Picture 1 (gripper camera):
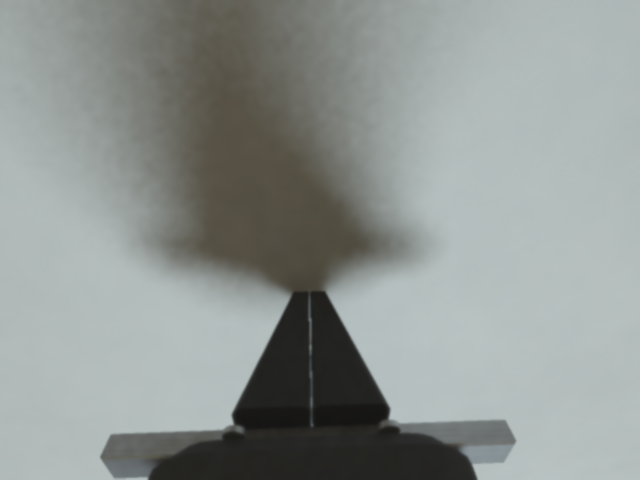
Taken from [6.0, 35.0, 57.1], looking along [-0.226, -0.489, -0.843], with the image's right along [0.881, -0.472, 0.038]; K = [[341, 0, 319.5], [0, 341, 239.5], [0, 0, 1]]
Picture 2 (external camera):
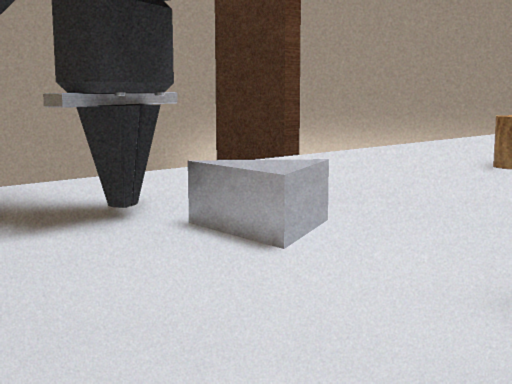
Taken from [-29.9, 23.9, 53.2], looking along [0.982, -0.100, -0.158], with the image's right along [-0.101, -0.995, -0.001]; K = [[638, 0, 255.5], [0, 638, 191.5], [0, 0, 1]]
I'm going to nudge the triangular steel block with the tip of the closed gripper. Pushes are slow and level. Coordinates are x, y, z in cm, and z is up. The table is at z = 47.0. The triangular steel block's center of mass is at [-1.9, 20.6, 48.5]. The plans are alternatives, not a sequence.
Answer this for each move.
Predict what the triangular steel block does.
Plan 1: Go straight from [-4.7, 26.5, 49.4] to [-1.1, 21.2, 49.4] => It slides, and turns clockwise by about 30° (seen from above).
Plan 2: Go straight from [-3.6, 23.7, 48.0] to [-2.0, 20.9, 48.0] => It slides along with almost no turn.
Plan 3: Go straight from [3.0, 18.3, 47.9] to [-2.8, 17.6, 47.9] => It slides, and turns clockwise by about 55° (seen from above).
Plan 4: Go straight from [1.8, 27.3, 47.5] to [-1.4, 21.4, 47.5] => It slides along with almost no turn.
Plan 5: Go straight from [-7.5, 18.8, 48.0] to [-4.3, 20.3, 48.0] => It slides, and turns clockwise by about 15° (seen from above).
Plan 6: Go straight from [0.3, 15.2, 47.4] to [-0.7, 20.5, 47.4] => It slides, and turns counterclockwise by about 45° (seen from above).
